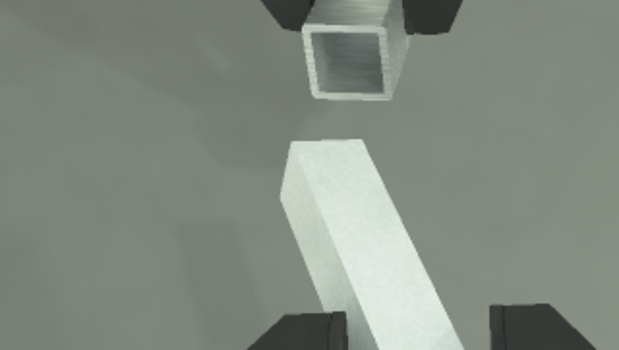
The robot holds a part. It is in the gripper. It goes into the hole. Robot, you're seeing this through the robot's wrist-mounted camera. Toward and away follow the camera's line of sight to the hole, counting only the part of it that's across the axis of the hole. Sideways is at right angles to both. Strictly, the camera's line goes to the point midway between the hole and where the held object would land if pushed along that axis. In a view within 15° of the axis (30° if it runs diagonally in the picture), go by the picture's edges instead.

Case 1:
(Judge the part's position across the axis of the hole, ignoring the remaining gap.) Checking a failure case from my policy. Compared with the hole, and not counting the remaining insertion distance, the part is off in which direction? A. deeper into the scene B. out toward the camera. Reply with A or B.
A
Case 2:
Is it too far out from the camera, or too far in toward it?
Too far out from the camera, 5 mm.
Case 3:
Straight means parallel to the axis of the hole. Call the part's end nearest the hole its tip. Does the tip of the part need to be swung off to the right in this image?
Yes.
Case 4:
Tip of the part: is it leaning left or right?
Left.
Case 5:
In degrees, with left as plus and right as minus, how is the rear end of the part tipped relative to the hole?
-29.9°
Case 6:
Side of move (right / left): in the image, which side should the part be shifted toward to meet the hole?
Left
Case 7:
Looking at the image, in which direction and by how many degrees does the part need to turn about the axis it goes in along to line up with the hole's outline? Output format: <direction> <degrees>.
counterclockwise 17.8
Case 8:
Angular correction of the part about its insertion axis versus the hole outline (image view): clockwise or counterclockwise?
counterclockwise
